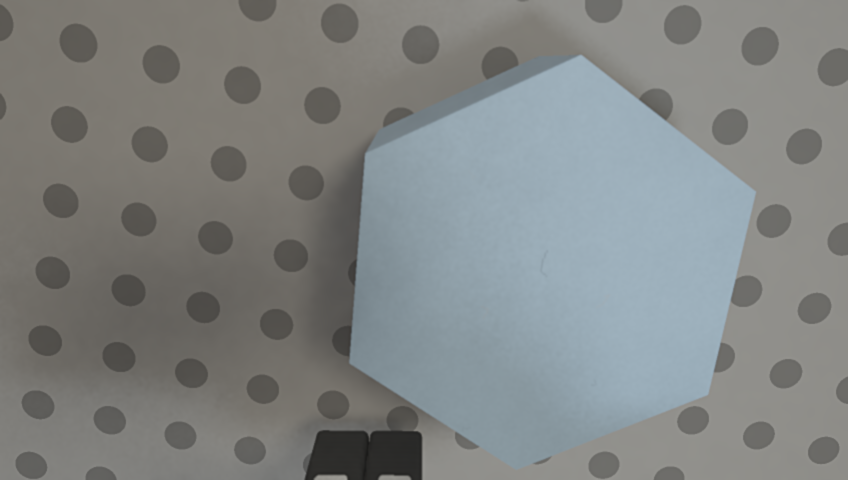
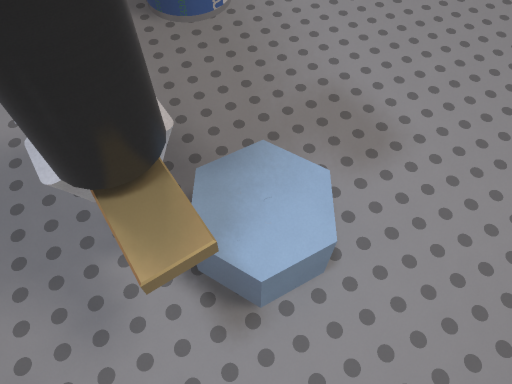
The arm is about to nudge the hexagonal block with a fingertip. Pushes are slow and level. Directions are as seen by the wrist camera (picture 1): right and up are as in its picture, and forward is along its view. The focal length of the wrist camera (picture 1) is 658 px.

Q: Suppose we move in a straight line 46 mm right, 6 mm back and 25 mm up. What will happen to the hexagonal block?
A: It slides, and turns counterclockwise by about 45° (seen from above).
